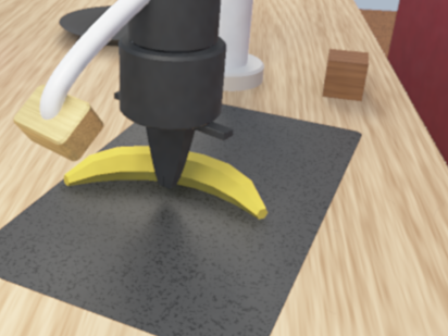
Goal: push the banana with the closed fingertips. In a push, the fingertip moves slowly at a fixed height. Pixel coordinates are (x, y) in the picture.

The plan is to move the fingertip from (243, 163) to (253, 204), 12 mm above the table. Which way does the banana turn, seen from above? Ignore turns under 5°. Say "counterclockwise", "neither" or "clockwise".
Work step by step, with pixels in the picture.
In the picture, it goes mostly down.
The center of mass is at (170, 171).
The push's line passes right of the center of mass.
Pushing down, right of the center of mass, turns it clockwise.
Answer: clockwise
